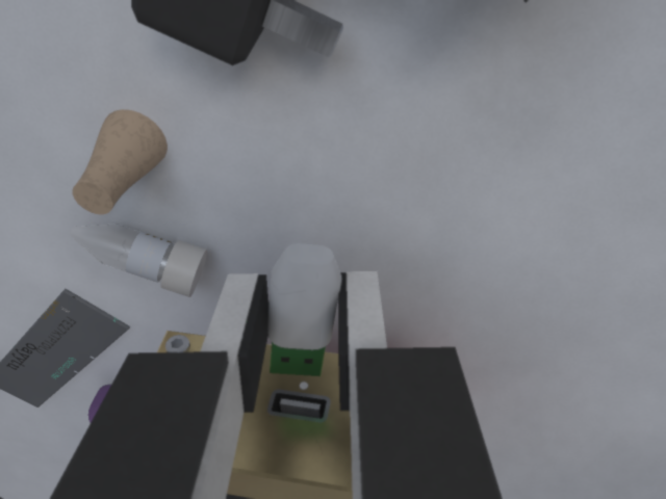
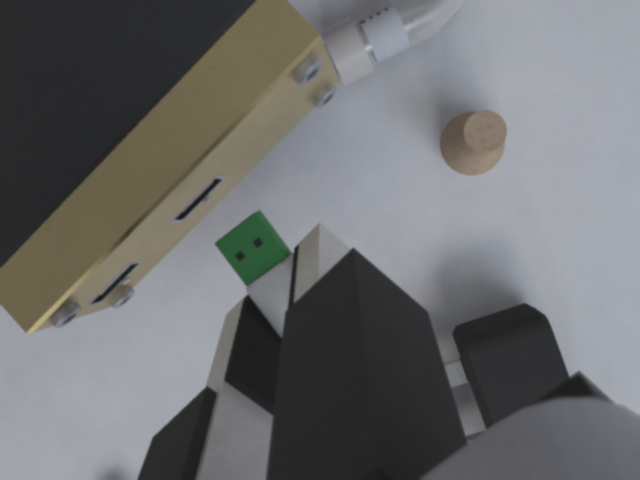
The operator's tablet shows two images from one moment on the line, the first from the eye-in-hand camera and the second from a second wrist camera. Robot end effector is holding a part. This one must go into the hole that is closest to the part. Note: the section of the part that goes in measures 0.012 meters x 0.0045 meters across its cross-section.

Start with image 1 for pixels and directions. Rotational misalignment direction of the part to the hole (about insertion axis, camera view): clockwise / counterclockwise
counterclockwise

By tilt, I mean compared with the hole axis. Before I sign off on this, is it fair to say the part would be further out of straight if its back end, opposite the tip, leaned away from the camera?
Yes

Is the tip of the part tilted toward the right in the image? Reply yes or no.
no

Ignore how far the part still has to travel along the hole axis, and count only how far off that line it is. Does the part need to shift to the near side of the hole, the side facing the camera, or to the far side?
near

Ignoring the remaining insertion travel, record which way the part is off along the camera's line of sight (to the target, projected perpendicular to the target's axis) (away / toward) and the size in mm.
Away, 4 mm
